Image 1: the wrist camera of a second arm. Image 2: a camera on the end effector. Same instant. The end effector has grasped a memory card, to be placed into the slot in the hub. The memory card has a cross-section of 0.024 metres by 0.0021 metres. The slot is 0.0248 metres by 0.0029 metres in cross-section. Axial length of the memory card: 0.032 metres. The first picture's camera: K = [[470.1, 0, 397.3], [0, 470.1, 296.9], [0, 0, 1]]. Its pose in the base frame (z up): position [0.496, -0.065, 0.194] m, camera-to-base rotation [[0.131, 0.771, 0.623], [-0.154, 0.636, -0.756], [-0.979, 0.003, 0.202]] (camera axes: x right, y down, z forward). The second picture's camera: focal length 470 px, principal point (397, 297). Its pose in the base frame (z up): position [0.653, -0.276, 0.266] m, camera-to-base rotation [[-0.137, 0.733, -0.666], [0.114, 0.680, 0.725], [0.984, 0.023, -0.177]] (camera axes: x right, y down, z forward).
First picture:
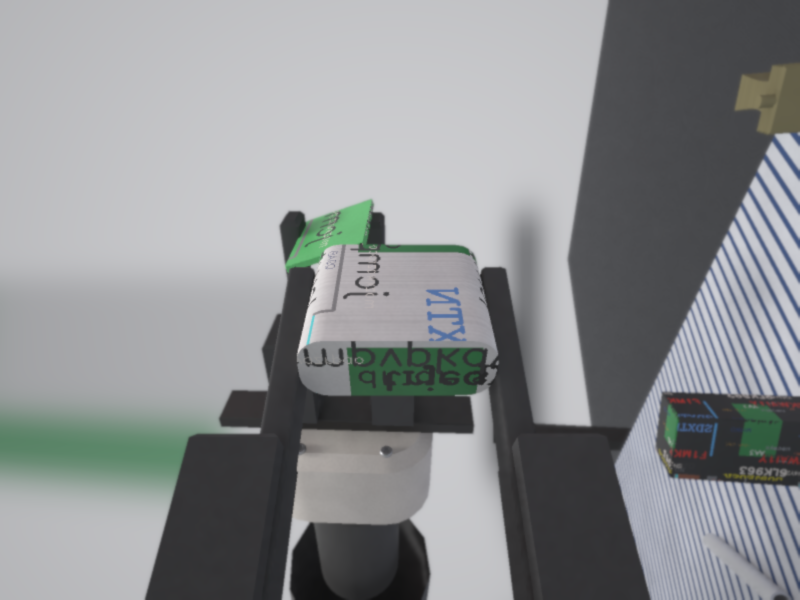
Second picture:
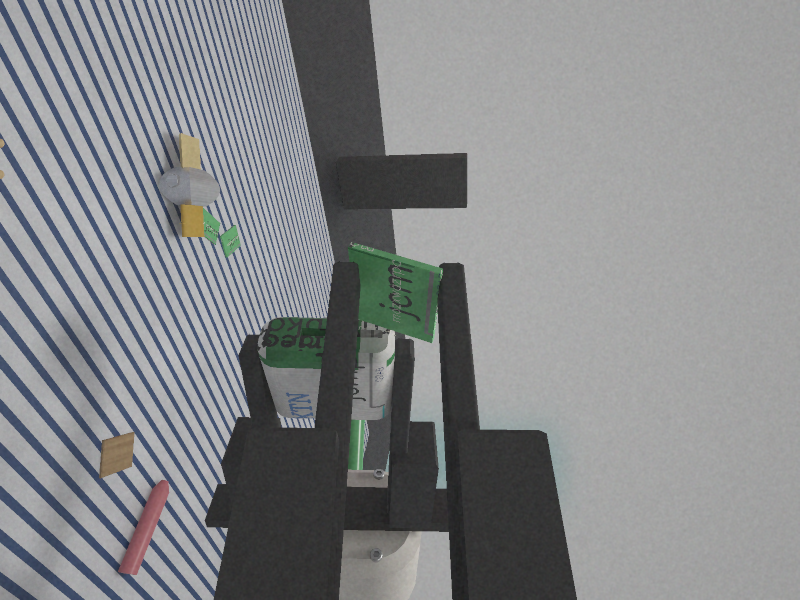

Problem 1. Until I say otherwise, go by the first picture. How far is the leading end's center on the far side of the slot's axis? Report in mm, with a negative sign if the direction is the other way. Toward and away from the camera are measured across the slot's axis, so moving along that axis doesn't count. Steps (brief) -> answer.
Leading end at (324, 257), slot at (381, 263)
Gap along the axis ≈ 4.4 mm
Pushed straight in, it lands at (322, 266)
Its miss has a component of 11.5 px farther from the camera
Scale that way ≈ 3.01 px/mm
Offset = 11.5 / 3.01 = 3.8 mm
Final answer: +3.8
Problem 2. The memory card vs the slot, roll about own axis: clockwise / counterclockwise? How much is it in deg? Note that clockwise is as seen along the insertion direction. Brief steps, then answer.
Across its leading end, its midline runs from (286, 269) to (363, 245)
Matched to the slot, that would run from (281, 256) to (367, 258)
So it's rolled about 20° clockwise
Final answer: Clockwise, 20°
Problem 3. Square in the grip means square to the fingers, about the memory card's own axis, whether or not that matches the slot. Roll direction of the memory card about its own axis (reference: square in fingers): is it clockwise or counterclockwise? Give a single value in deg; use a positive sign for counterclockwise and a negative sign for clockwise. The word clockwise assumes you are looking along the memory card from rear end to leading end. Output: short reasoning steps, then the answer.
Across its leading end, its midline runs from (286, 269) to (363, 245)
Square in the fingers, that would run from (281, 256) to (367, 258)
So it's rolled about 20° clockwise
Final answer: -20
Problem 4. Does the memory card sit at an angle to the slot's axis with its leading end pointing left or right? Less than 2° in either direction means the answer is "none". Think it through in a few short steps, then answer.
Leading end at (324, 257)
30 mm back along its center line: (339, 214)
If it were straight, that would be at (335, 206)
The difference has a component of 4.7 px right
At about 3.05 px/mm, that's 4.7 / 3.05 = 1.5 mm
Its rear end leans asin(1.5 / 30) = 3° that way, so its leading end points left
Final answer: Left
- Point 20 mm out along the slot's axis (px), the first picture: (383, 225)
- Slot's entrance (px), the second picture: (341, 332)
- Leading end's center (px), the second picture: (394, 328)
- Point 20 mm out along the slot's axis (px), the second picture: (338, 288)
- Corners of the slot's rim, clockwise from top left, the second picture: (301, 327), (382, 330), (382, 337), (300, 335)
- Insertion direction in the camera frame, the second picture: [-0.04, 0.67, 0.74]
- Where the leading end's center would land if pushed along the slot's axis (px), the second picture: (394, 337)
